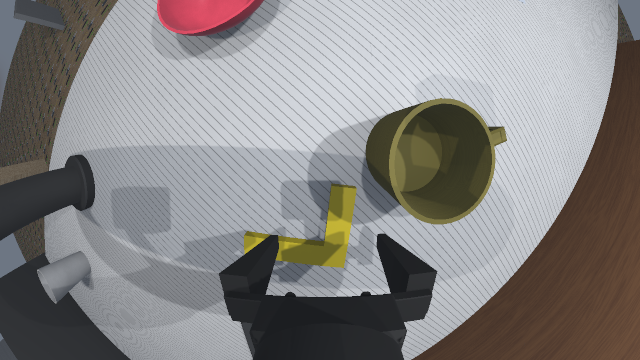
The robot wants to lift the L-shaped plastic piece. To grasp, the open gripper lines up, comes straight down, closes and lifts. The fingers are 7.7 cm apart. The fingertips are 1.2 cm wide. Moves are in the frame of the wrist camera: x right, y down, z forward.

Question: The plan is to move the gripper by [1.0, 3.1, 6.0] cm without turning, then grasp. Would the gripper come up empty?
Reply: Yes

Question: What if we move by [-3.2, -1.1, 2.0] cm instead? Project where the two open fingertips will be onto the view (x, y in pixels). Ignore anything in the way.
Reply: [247, 221] and [334, 222]

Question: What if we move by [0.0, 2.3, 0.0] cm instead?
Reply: [279, 268] and [375, 267]

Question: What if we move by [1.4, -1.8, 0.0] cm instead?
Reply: [296, 218] and [394, 216]
